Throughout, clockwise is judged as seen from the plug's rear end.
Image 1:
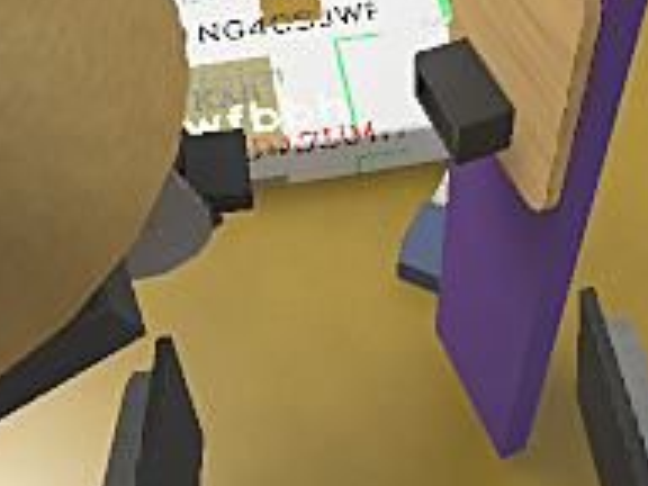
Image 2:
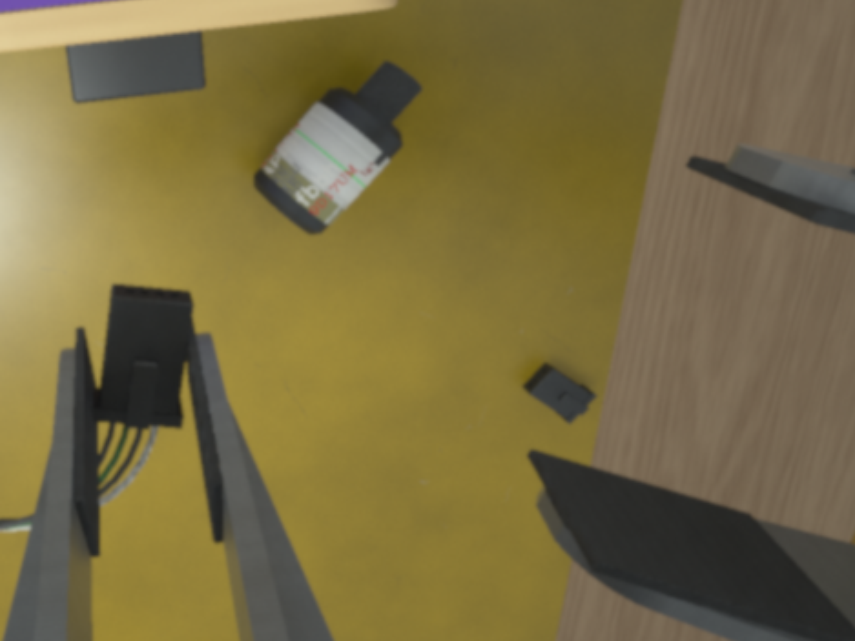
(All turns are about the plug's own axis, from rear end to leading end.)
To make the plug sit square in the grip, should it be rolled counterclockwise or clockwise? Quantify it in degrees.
0 deg
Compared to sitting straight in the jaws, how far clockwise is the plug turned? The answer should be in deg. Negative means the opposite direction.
0
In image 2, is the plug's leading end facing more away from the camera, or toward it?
Toward
